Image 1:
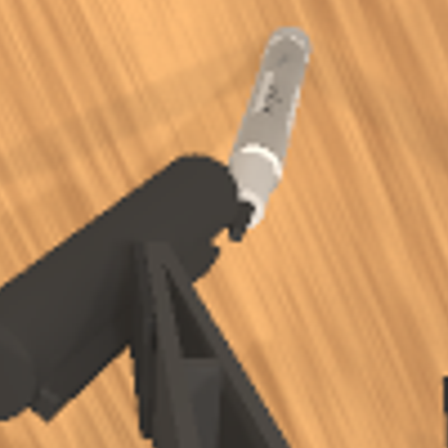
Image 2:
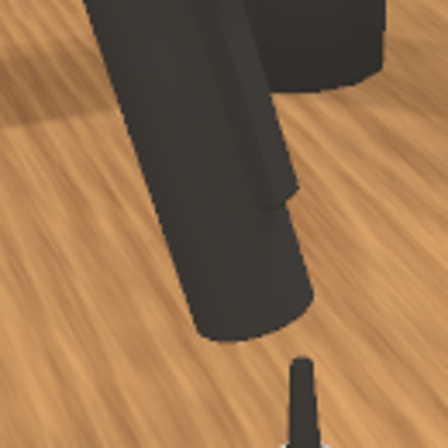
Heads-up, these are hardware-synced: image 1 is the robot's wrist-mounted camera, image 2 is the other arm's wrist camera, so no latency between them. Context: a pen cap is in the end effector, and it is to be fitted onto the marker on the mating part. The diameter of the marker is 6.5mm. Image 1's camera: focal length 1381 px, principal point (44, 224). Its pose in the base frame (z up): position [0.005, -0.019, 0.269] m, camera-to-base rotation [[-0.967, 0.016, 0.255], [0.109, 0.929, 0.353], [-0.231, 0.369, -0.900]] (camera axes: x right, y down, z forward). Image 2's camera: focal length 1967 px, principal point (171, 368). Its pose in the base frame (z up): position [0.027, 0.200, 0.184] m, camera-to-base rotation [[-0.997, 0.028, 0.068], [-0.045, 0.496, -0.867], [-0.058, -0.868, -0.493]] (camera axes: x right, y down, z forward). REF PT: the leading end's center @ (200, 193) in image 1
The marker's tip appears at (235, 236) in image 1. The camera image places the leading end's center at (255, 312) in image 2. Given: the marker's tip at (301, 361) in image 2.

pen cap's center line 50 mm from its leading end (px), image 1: (14, 345)
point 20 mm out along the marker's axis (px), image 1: (217, 299)
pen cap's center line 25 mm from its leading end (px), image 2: (172, 58)
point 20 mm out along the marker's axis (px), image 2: (295, 151)
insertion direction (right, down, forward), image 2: [0.06, 0.87, 0.49]
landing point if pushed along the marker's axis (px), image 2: (256, 327)
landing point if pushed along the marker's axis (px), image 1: (201, 189)
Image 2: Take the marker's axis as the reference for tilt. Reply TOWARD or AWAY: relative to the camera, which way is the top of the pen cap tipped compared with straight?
AWAY
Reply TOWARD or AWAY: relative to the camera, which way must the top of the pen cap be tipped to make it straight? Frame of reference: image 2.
TOWARD
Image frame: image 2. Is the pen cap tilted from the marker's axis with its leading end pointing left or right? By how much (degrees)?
right, 14.4°
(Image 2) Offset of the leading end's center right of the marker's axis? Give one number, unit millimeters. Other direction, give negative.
-3.9
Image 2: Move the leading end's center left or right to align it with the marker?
right
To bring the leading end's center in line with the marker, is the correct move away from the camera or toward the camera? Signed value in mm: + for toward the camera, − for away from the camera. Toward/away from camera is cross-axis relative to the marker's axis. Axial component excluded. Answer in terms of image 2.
6.7
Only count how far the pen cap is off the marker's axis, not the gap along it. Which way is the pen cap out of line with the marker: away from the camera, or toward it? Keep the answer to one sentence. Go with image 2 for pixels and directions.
It is out of line away from the camera.
